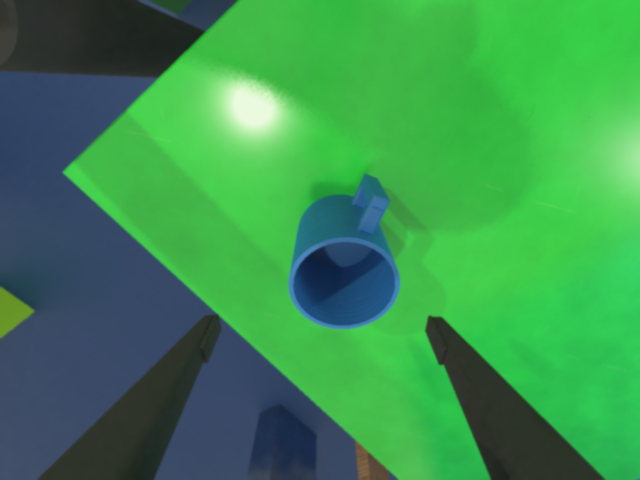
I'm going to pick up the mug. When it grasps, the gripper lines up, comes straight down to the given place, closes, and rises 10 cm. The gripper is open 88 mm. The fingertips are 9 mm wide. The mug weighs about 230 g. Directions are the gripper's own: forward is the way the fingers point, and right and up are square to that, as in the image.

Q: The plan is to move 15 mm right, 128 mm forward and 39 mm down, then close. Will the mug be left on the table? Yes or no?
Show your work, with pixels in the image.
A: Open fingertips: [289, 253] and [391, 253]
Their height above the table: 45 mm
Way in: clear.
The fingers overlap it by 45 mm from their tips.
Width at the pads: 80 mm
Once gripped, the pads press on it head-on.
Weight: about 230 g
Center of mass: [343, 246], 5 mm horizontally from the middle of where it's gripped
The pads can hold that.
Answer: No

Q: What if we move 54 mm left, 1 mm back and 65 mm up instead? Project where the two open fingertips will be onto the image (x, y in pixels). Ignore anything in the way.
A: [26, 173] and [292, 173]

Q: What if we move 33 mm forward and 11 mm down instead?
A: [241, 295] and [404, 296]

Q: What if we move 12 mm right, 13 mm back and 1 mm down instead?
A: [240, 346] and [465, 348]

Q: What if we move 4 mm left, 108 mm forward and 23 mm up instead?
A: [256, 191] and [380, 192]

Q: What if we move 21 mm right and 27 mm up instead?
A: [264, 267] and [493, 268]

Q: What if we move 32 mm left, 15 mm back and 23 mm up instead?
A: [108, 299] and [358, 300]

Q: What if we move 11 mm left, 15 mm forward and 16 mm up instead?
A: [201, 270] and [397, 271]

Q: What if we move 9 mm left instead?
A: [199, 321] and [405, 322]
